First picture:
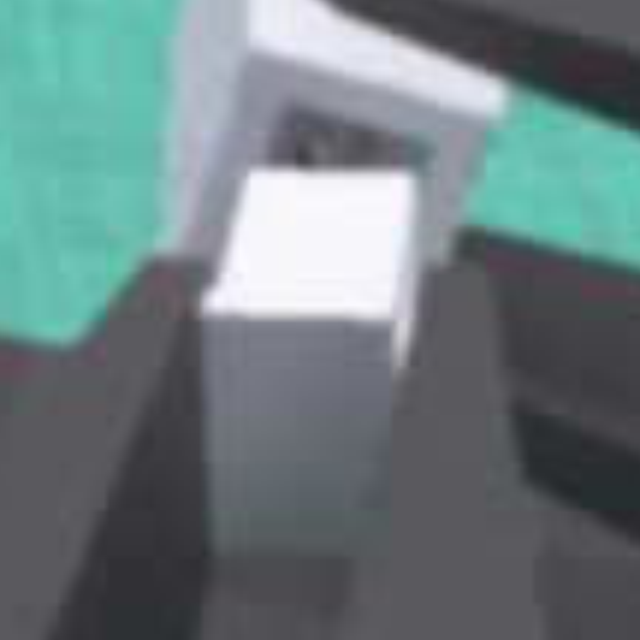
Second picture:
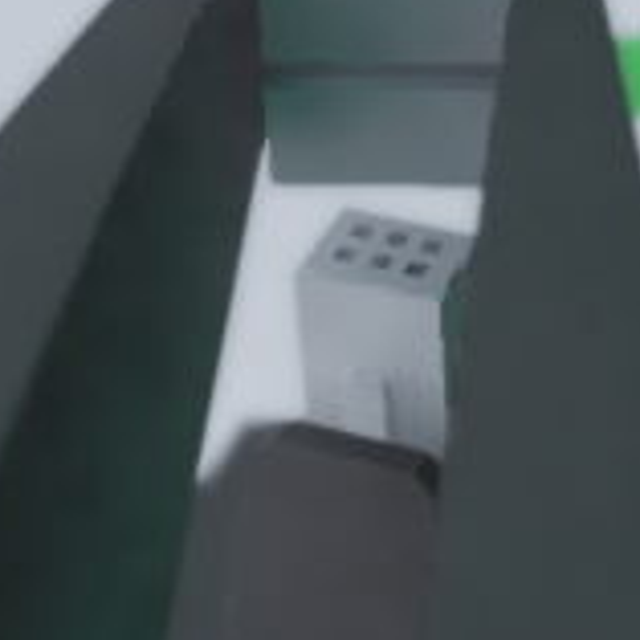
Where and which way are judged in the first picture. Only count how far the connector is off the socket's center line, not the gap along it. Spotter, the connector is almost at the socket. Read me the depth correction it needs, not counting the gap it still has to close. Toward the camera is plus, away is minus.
-1.4 mm

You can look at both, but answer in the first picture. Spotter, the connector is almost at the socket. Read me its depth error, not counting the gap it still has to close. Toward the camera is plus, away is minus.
+1.4 mm

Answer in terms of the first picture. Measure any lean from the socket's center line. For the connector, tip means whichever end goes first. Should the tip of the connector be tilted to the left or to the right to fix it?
The tip should be tilted to the left.

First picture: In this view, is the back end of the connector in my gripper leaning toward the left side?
Yes

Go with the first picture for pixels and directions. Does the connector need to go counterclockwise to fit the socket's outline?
No

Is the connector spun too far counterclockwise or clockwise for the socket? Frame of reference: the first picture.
Counterclockwise
